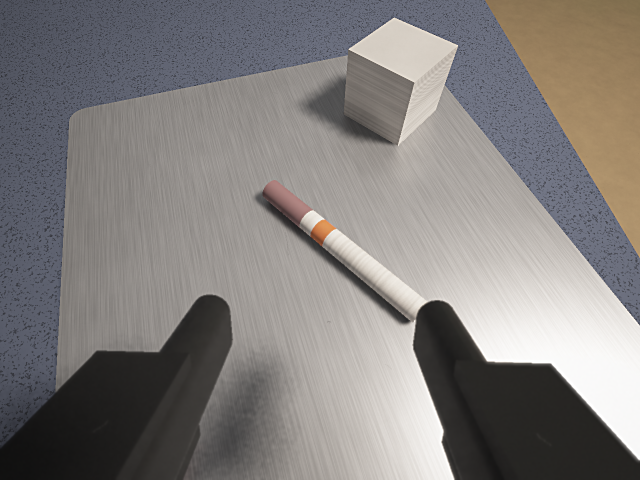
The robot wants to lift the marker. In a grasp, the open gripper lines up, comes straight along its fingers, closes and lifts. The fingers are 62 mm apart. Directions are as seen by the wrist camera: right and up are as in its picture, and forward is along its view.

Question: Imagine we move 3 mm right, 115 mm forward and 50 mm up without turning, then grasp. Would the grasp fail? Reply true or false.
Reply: true
